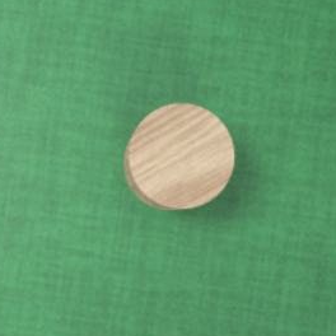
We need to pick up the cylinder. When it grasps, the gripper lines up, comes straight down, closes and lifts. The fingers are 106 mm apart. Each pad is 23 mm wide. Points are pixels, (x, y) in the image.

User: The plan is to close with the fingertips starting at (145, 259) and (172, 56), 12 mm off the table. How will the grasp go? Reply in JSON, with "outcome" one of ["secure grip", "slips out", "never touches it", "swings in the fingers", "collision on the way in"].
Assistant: {"outcome": "secure grip"}
